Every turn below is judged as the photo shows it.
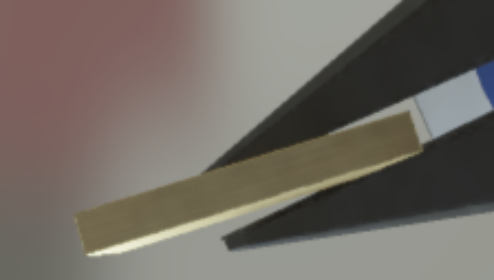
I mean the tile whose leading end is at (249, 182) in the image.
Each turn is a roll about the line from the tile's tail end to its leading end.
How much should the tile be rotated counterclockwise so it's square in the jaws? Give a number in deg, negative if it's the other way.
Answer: +6.5
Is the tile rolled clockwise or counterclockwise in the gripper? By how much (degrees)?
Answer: Clockwise, 6.5 degrees
